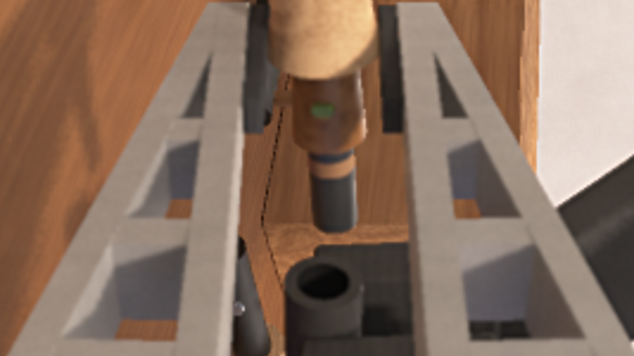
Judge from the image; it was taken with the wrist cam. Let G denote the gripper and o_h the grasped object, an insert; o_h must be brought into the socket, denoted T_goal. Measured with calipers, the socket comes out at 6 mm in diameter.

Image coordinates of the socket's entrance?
x=323, y=281

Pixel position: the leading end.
x=335, y=220

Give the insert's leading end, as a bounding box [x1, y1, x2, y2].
[312, 207, 357, 234]

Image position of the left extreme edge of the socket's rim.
x=296, y=281

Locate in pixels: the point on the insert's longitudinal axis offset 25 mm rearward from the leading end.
x=322, y=37

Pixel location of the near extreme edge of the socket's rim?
x=322, y=300

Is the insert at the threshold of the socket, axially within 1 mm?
Yes

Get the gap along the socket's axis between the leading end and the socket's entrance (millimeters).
0.4 mm

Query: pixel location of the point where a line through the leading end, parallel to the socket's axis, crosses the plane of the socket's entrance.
x=335, y=223

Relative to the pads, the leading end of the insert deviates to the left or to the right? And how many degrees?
Right, 3°

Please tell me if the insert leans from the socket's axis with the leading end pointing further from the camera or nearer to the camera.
Nearer

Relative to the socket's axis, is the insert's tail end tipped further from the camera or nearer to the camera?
Further

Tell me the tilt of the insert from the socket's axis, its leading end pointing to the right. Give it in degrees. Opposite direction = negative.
+4

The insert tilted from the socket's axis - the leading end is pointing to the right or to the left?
Right

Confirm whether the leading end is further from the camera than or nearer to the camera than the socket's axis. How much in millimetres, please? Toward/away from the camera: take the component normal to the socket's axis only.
Further, 10.0 mm

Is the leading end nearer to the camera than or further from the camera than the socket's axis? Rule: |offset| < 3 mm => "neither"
Further
